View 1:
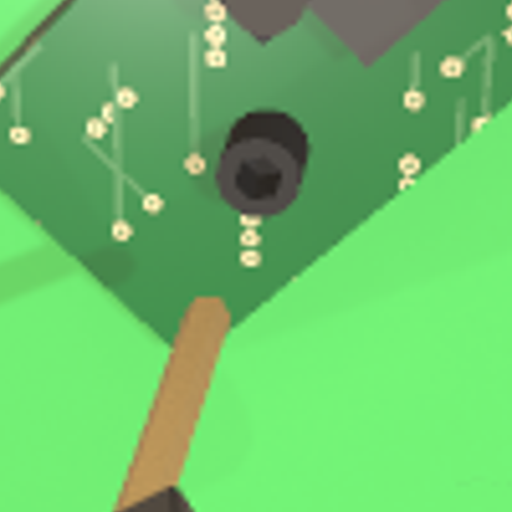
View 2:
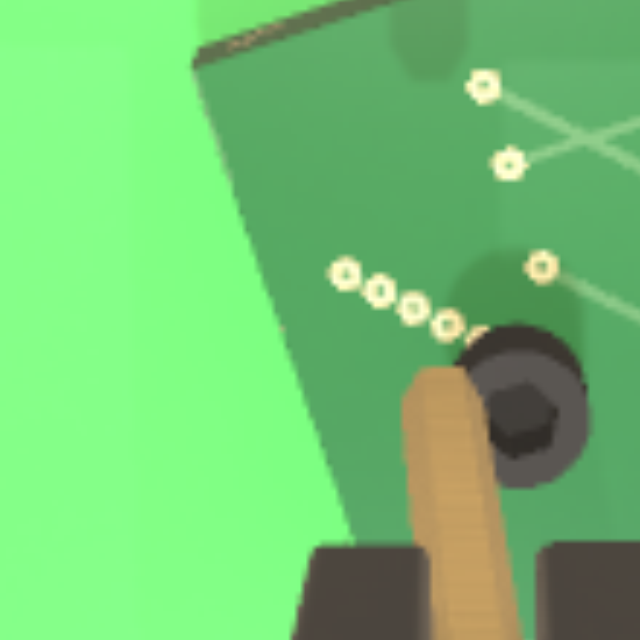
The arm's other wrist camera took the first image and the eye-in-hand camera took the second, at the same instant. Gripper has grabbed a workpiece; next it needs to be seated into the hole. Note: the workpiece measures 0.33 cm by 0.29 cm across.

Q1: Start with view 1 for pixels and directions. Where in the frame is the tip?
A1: (208, 313)
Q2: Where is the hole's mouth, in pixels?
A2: (258, 178)
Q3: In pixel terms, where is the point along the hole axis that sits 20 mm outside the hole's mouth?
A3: (214, 319)
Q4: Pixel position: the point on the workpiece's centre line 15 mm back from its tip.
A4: (170, 424)
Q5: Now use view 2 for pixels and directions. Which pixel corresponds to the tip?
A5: (441, 400)
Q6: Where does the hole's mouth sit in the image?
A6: (519, 420)
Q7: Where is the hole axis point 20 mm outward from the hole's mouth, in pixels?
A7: (532, 558)
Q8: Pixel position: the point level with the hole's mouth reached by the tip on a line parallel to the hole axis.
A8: (440, 333)
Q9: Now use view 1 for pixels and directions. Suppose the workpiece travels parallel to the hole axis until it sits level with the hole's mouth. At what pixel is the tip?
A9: (232, 237)
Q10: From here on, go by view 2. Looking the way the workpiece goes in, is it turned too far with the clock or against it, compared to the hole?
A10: With it
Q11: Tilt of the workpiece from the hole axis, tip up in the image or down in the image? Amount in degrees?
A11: 1 deg up
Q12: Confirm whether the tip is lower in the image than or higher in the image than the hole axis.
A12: higher
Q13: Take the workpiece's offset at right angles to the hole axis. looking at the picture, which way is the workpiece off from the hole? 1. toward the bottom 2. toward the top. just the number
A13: 2
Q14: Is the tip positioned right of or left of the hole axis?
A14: left
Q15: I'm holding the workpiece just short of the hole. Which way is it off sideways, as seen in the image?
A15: Left.
